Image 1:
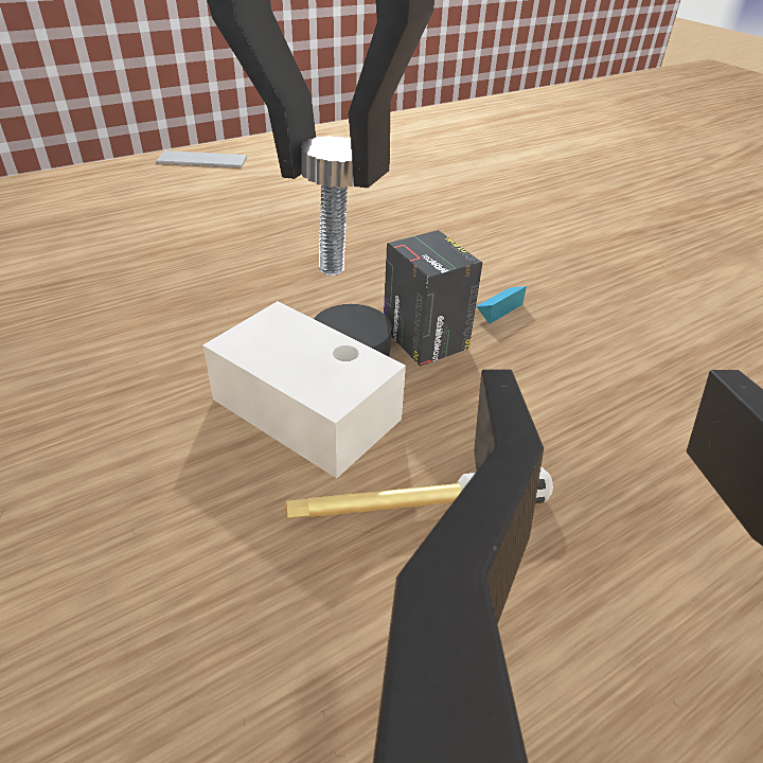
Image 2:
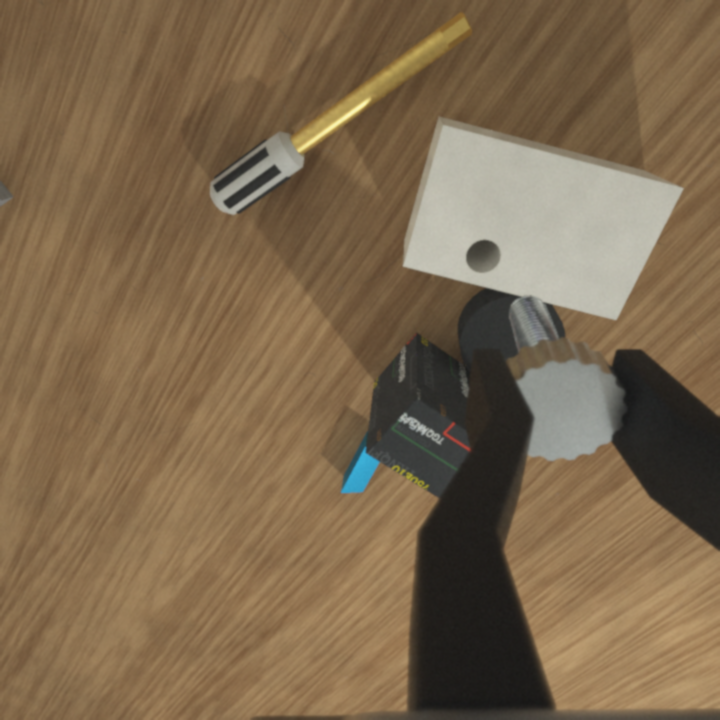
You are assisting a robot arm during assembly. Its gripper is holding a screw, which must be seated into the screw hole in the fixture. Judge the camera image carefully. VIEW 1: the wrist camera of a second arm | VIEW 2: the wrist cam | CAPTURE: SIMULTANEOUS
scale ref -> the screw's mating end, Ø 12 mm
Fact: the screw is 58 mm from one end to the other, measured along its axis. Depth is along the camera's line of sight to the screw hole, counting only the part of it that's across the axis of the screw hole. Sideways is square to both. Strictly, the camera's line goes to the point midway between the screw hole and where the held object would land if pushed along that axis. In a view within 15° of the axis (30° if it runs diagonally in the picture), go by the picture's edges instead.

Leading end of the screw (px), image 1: (331, 269)
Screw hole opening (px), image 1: (345, 353)
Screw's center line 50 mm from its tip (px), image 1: (334, 167)
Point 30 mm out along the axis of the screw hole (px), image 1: (345, 304)
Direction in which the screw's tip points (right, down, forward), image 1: [-0.09, 0.76, 0.65]
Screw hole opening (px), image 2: (483, 256)
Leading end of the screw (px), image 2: (527, 311)
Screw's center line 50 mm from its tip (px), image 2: (555, 394)
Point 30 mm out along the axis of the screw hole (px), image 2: (493, 283)
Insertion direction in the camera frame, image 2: [0.09, -0.47, 0.88]
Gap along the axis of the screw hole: 44.2 mm
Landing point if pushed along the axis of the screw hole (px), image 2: (506, 267)
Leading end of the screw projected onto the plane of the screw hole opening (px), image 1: (332, 343)
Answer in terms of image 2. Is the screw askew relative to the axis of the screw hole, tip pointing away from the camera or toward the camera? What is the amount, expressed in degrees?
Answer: 0 deg
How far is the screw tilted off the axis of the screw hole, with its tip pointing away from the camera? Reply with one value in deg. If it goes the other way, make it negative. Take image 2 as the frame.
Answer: 0
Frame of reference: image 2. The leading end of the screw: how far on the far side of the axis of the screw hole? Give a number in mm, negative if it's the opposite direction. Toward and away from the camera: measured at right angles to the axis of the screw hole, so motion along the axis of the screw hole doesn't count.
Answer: 8.2
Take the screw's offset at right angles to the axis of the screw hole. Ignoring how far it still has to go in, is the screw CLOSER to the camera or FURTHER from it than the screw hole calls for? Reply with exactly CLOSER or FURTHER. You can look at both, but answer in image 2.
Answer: FURTHER
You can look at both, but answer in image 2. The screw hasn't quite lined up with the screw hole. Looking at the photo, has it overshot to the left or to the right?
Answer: It has overshot to the right.
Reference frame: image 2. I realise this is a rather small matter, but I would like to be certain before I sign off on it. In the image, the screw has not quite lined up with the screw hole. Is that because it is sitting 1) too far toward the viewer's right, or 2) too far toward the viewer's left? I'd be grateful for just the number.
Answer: 1
